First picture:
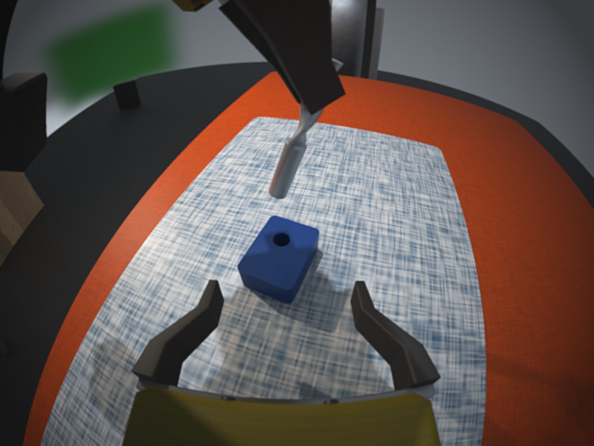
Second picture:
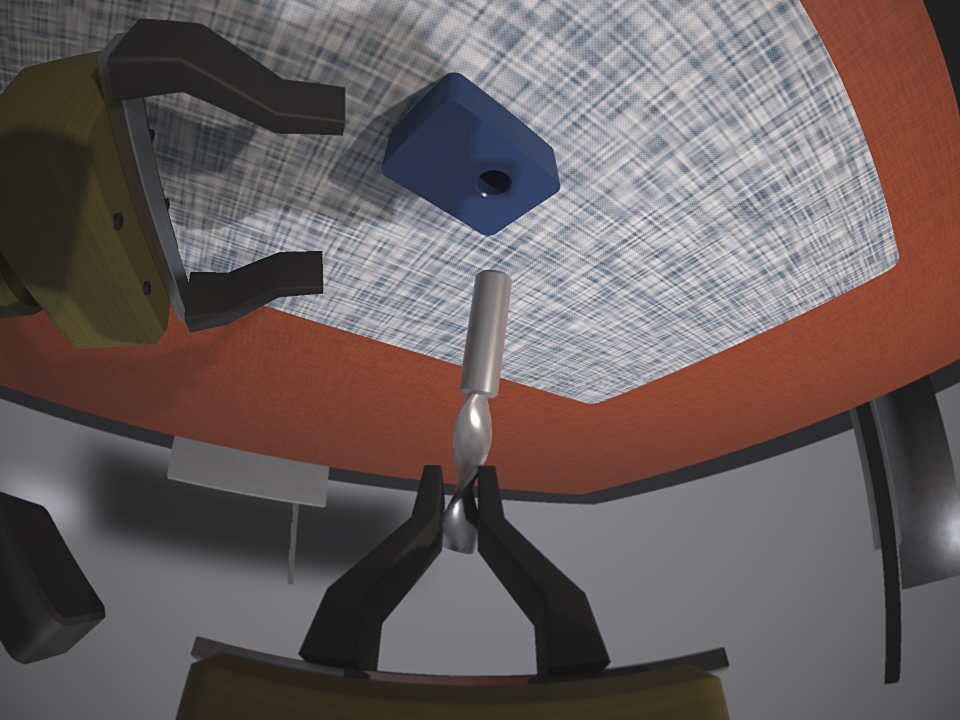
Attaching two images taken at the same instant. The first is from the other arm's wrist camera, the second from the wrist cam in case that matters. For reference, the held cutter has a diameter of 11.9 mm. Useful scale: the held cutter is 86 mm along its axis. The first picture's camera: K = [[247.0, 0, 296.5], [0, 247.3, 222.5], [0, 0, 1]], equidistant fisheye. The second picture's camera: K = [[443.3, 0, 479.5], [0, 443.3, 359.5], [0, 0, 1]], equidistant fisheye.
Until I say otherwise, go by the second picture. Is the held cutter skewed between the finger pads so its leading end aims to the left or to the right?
right
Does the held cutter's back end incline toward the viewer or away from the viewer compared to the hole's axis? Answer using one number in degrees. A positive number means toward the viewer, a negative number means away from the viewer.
-17
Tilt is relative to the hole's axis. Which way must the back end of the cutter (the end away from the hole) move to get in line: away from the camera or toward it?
Toward it
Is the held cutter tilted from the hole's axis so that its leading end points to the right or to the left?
right
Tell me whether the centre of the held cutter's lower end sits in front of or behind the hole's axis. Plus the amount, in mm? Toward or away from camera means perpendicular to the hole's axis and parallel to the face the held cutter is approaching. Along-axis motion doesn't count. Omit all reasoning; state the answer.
1 mm in front
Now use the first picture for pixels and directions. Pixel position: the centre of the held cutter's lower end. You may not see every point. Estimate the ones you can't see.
(277, 193)
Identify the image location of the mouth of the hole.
(281, 239)
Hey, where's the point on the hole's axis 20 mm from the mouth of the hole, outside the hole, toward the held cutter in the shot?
(280, 220)
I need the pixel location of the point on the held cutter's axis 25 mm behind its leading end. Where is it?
(289, 162)
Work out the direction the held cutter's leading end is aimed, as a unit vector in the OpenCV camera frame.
[-0.32, 0.62, 0.71]
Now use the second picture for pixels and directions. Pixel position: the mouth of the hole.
(493, 184)
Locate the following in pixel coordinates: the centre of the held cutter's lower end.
(494, 275)
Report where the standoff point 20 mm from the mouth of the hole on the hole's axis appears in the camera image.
(494, 220)
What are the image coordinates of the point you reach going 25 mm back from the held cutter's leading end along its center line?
(483, 351)
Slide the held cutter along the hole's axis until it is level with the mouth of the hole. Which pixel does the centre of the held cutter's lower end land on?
(491, 181)
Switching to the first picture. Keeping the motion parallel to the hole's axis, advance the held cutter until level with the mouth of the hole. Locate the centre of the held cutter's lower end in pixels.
(280, 240)
